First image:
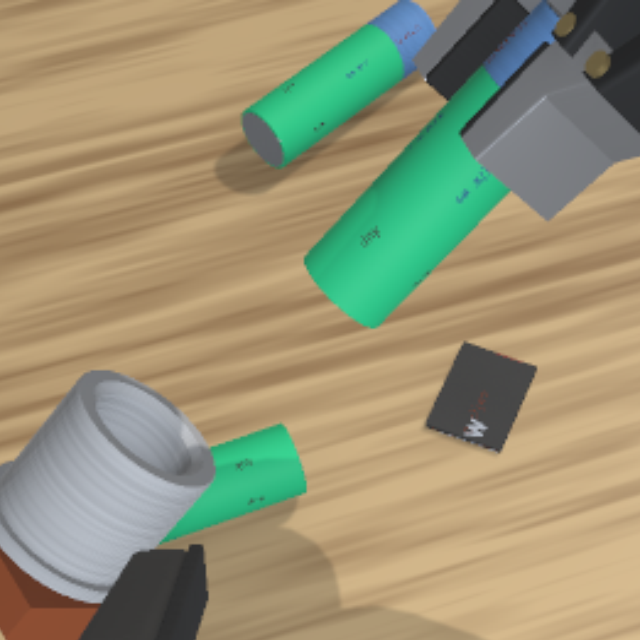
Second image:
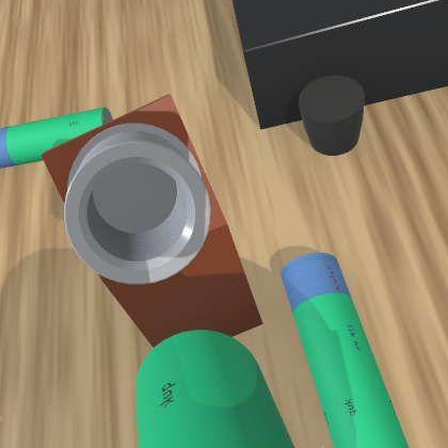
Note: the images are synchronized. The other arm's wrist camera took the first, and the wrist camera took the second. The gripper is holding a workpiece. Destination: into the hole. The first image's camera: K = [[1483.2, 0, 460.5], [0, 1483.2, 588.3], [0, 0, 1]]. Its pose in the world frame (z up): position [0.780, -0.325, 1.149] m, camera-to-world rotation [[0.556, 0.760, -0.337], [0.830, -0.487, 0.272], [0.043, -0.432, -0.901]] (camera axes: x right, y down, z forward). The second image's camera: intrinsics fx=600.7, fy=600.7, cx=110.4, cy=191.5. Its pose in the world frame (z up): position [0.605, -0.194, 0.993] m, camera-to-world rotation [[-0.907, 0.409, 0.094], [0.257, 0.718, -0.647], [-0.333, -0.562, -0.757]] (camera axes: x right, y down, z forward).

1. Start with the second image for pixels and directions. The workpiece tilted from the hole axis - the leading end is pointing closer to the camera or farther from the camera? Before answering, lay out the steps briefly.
Leading end at (198,386)
10 mm back along its center line: (207,423)
If it were straight, that would be at (206,420)
The difference has a component of 3.8 px farther from the camera
At about 6.14 px/mm, that's 3.8 / 6.14 = 0.6 mm
Its back end leans asin(0.6 / 10) = 3° that way, so its leading end points closer to the camera
So: Closer

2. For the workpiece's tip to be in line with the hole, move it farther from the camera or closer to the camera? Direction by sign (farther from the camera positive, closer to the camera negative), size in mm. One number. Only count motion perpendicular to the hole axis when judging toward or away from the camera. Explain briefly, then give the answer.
The second image: leading end at (198,386), hole at (137,214)
The first image: leading end at (340,292), hole at (149,427)
Let g be the gap along the axis, d the offset away from the second image's camera, and s the offset to the right in the second image
s ≈ 5.6 mm
In the second image it looks 29.3 mm out along the axis: 0.21 g + 0.97 d - 0.09 s = 29.3
In the first image it looks 47.1 mm out along the axis: 0.9 g + 0.29 d + 0.33 s = 47.1
Solving: g = 43.4 mm, d = 21.3 mm
So: -21.3

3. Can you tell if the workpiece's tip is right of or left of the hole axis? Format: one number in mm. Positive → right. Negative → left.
5.6

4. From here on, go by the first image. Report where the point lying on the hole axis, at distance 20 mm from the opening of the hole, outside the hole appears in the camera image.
(206,359)

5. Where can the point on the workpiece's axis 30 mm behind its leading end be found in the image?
(439,188)

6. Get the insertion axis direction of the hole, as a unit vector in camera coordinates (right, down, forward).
[-0.66, 0.65, 0.38]

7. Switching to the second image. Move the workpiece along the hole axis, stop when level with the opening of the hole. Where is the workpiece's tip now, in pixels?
(176,295)

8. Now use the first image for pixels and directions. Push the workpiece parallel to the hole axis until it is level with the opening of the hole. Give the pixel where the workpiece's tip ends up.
(216,436)

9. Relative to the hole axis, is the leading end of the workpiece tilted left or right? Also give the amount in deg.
Left, 3°
